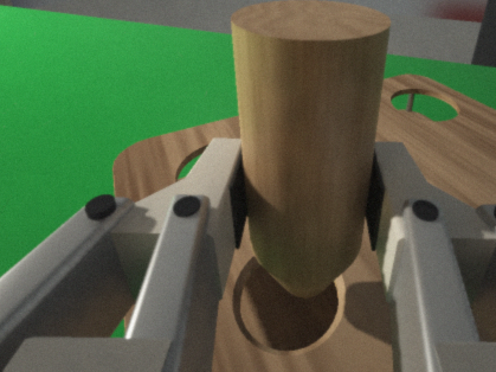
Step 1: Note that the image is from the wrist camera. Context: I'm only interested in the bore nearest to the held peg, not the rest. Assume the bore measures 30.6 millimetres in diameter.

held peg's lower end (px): (305, 272)

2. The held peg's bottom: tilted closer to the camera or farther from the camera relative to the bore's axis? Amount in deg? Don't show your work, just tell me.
0 degrees
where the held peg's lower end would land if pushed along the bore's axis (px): (304, 292)
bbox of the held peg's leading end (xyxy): [280, 251, 329, 297]
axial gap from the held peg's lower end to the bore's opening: 9 mm
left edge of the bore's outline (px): (240, 290)
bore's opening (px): (289, 290)
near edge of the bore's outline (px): (287, 347)

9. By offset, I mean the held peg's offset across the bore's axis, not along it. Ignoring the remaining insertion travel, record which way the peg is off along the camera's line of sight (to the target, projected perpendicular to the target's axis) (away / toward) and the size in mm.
Toward, 1 mm

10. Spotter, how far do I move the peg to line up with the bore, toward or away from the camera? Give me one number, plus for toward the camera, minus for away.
-1 mm
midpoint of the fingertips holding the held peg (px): (307, 169)

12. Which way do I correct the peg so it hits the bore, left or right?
left

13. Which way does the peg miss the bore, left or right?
right
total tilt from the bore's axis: 0 degrees
